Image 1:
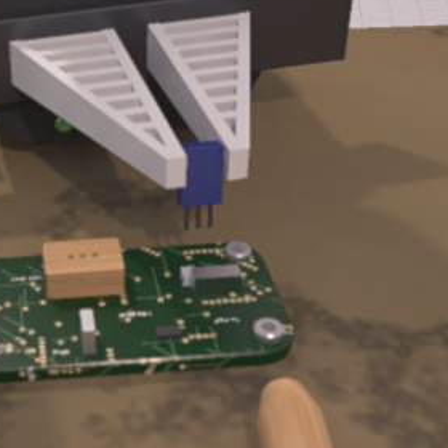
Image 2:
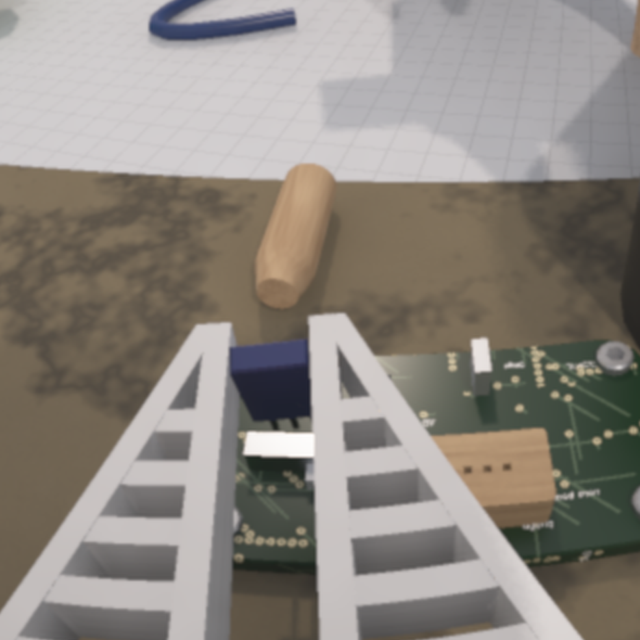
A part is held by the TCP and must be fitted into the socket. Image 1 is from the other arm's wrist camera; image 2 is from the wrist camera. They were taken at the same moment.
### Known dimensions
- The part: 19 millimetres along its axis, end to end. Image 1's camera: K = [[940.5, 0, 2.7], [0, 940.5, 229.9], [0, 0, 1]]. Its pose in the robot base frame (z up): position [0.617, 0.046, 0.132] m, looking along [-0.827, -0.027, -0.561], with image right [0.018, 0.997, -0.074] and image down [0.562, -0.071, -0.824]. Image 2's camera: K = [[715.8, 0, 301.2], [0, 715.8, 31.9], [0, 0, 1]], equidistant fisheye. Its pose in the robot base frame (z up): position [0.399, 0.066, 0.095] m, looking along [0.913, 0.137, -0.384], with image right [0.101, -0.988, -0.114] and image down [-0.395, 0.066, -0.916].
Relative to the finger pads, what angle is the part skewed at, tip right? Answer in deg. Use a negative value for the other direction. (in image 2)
3
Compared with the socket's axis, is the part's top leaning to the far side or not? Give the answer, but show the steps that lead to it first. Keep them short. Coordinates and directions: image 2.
Tip at (296, 426)
10 mm back along its center line: (282, 391)
If it were straight, that would be at (286, 379)
The difference has a component of 11.6 px to the near side
At about 6.41 px/mm, that's 11.6 / 6.41 = 1.8 mm
Its top leans asin(1.8 / 10) = 10° that way, so its tip points to the far side
Final answer: No
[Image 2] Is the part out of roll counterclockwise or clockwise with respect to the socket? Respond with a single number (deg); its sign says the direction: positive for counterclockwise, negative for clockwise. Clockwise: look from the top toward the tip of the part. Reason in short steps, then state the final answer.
Across its tip, its midline runs from (273, 428) to (319, 424)
Matched to the socket, that would run from (273, 426) to (319, 426)
So it's rolled about 7° counterclockwise
Final answer: 7
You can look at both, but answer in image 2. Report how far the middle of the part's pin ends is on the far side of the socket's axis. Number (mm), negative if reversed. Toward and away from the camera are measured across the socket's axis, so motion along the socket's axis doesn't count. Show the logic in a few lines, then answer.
Image 2: tip at (296, 426), socket at (487, 468)
Image 1: tip at (198, 228), socket at (82, 255)
Let g be the gap along the axis, d the offset away from image 2's camera, and s the offset to the right in image 2
s ≈ -24.1 mm
In image 2 it looks 2.5 mm out along the axis: 0.53 g + 0.83 d + 0.19 s = 2.5
In image 1 it looks 5.0 mm out along the axis: 0.81 g - 0.58 d - 0.07 s = 5.0
Solving: g = 7.0 mm, d = 4.1 mm
Final answer: 4.1
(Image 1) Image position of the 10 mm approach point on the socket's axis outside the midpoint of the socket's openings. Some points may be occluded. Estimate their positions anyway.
(81, 217)
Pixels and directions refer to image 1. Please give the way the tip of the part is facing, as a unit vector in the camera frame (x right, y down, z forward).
[0.05, 0.91, 0.40]
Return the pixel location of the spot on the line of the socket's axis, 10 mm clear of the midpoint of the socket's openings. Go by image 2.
(492, 426)
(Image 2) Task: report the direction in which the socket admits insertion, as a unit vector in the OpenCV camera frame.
[0.11, 0.92, 0.38]
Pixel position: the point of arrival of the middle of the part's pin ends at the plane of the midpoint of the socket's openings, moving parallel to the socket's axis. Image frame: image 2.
(302, 455)
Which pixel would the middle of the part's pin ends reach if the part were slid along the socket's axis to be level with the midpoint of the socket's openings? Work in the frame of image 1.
(196, 255)
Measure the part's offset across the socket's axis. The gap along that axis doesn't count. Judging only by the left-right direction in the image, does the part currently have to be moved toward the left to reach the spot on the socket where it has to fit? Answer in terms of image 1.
Yes
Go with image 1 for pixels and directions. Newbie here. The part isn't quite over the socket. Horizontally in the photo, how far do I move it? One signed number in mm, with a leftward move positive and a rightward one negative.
+24.5 mm
